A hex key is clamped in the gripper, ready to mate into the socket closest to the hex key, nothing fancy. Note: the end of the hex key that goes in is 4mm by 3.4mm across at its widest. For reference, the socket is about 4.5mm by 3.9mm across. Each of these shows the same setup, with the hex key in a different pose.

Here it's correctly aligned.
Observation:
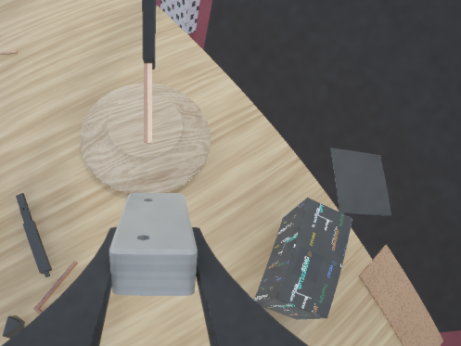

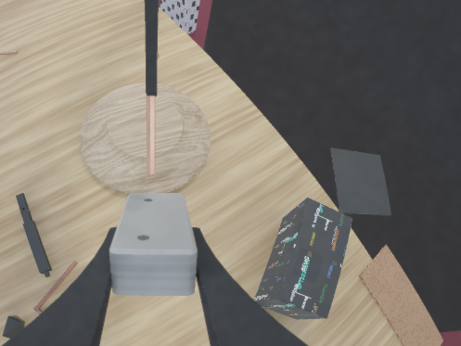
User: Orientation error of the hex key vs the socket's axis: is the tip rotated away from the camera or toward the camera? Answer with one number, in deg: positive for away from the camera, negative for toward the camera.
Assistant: 0
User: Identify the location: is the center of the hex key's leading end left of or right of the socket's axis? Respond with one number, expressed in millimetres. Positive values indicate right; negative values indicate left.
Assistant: 1.2
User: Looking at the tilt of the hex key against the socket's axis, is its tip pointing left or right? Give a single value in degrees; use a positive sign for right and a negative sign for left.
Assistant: 0
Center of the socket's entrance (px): [148, 200]

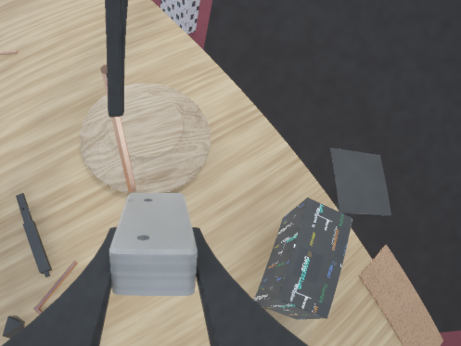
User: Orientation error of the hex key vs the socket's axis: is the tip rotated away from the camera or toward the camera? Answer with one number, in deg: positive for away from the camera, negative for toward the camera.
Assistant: 7
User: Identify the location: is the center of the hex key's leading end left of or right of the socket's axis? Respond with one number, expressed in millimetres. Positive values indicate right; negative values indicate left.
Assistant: -6.7
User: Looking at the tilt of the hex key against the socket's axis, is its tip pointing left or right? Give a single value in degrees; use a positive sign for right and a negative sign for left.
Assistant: 11
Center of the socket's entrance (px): [148, 200]

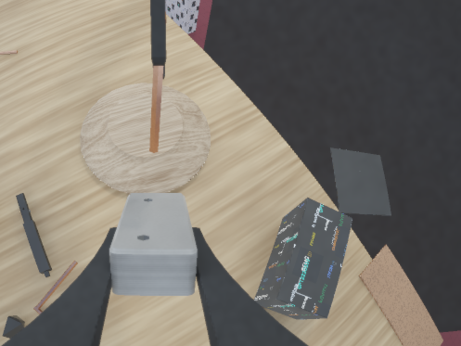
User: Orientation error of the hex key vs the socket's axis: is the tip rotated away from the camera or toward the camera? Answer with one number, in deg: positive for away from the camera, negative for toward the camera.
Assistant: 27
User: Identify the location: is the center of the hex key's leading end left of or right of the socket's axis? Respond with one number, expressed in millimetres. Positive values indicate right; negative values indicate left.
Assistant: 2.3
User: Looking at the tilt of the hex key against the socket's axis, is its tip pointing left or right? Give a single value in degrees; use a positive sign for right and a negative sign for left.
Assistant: -2
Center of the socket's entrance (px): [148, 200]

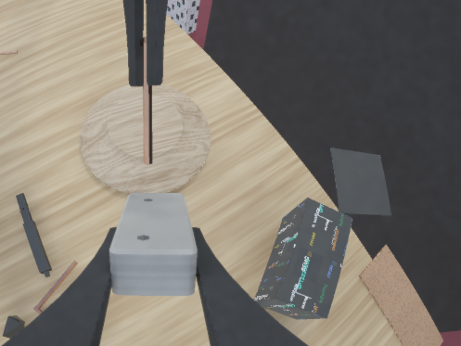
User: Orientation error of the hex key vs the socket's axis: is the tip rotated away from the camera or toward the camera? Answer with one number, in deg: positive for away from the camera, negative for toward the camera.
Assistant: 0
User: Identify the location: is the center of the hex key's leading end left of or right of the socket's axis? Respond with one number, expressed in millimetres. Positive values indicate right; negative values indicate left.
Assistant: 0.0
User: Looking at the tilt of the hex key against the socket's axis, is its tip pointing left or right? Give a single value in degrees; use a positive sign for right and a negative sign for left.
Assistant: 0
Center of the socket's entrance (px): [148, 200]

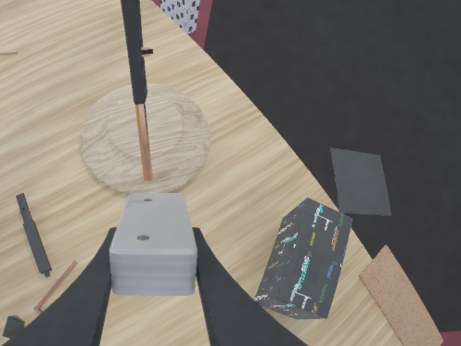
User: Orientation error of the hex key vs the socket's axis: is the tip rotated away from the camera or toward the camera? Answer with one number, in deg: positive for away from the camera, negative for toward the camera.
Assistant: 9
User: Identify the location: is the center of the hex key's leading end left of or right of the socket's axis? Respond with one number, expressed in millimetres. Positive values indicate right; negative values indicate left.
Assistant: 0.2
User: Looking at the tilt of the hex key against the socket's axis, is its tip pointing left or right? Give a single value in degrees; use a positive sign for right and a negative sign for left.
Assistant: 6
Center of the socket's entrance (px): [148, 200]
